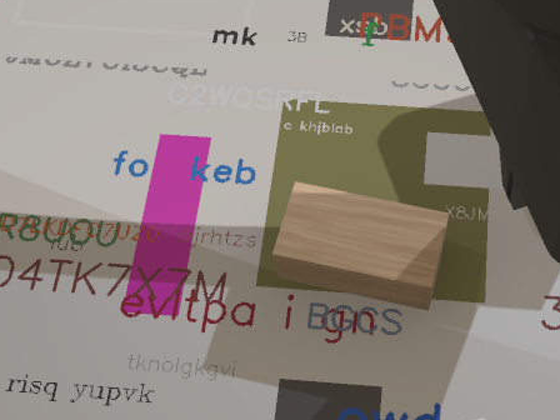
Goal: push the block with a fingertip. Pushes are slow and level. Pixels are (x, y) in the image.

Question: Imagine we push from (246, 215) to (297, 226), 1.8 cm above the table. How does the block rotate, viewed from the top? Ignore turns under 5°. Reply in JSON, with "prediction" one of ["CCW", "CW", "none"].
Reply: {"prediction": "none"}
